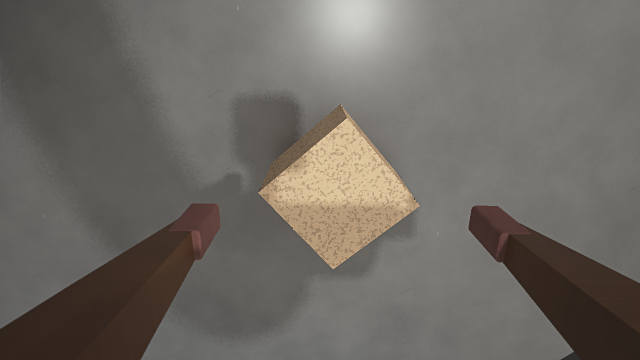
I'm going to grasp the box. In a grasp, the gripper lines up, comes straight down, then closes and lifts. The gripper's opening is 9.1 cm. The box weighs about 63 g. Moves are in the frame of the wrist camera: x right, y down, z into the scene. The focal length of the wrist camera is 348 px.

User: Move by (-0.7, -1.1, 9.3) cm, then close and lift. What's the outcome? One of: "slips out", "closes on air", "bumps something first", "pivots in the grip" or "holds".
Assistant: bumps something first

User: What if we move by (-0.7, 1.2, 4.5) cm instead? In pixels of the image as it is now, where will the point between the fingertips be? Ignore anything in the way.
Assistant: (324, 231)

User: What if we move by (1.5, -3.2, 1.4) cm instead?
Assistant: (378, 135)

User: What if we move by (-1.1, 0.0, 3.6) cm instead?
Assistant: (315, 209)

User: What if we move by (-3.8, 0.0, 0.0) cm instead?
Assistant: (239, 217)

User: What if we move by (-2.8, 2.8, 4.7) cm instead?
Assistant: (281, 263)

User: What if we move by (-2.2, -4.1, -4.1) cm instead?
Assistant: (267, 69)

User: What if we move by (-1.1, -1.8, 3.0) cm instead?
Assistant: (314, 169)
